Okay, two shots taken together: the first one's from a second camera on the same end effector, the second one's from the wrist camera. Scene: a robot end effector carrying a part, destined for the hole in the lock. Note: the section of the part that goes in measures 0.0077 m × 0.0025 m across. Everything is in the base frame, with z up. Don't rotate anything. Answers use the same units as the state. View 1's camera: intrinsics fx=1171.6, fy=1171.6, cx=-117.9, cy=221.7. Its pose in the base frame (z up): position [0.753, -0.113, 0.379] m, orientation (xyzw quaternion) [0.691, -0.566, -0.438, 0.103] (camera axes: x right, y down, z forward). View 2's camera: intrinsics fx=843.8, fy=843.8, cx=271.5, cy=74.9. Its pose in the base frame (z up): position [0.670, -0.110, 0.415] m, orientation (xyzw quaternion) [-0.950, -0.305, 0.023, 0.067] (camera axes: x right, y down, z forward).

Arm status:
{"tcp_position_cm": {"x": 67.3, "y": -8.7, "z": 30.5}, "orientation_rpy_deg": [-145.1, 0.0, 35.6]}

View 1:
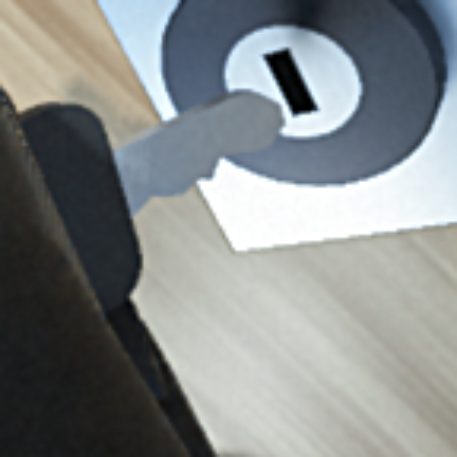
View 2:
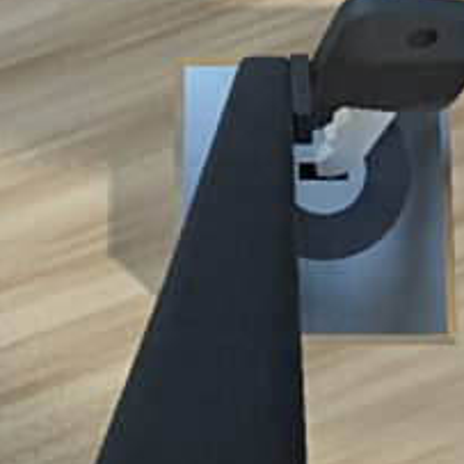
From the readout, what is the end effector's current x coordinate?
67.3 cm

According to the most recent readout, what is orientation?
[-145.1, 0.0, 35.6]

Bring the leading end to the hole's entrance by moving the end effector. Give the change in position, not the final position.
{"x": 0.0, "y": 0.0, "z": -0.5}
